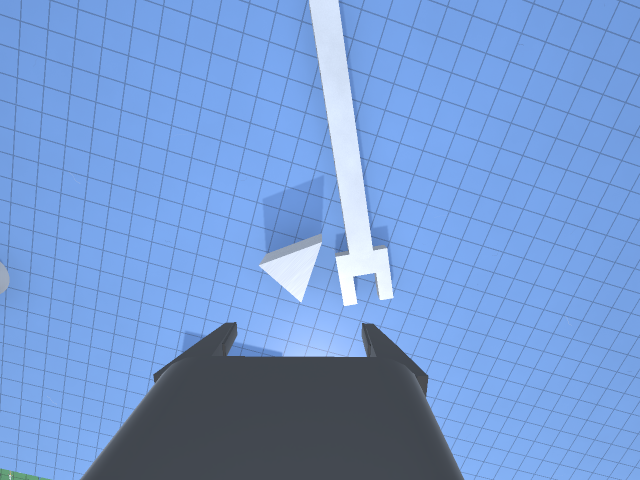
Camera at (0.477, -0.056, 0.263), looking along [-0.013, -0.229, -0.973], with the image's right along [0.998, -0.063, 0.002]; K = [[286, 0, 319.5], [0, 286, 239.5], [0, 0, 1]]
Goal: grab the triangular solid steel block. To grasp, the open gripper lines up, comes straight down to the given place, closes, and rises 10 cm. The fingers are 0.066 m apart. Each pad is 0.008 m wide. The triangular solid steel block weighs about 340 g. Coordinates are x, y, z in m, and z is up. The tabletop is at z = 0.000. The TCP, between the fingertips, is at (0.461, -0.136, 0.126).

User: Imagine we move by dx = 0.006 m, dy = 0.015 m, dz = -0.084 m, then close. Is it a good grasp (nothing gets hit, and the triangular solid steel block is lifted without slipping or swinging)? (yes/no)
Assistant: no

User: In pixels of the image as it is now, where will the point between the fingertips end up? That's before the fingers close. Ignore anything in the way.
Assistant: (312, 256)
